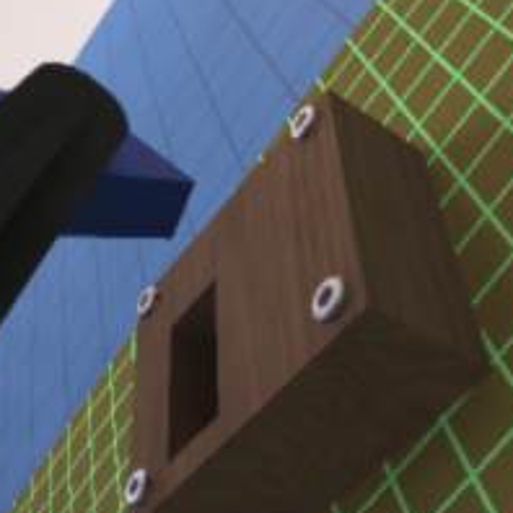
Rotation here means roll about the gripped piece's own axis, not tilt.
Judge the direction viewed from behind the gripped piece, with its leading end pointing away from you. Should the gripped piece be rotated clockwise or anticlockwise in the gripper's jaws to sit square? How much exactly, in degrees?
21° clockwise

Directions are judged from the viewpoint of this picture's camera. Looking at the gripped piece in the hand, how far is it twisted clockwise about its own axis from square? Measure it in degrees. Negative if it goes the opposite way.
-21
